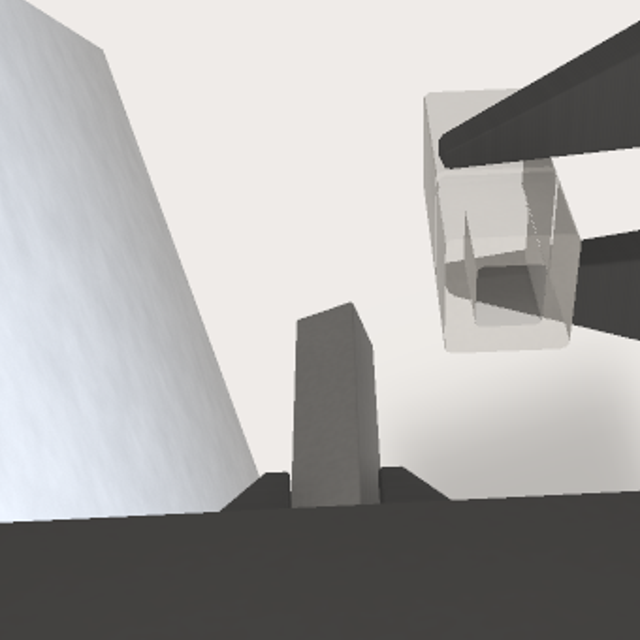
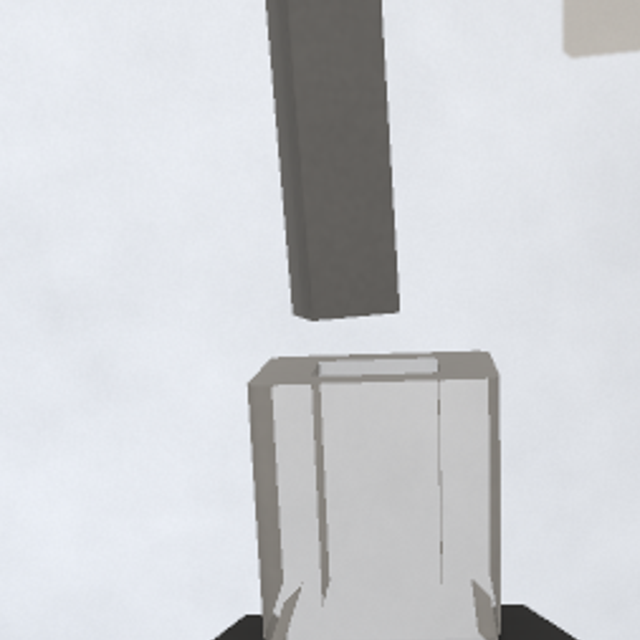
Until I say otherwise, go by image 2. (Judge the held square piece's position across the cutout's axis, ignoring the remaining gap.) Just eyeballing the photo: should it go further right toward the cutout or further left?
It should go further right.
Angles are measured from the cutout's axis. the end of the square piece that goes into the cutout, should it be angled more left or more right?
left
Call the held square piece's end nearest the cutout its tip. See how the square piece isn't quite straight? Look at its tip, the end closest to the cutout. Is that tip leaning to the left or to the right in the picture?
Right
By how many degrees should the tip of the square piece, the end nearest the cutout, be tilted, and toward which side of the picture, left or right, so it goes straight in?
1.9° to the left
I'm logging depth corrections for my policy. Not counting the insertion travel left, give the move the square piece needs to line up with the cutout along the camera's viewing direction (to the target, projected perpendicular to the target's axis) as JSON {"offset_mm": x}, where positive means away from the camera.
{"offset_mm": -23.8}
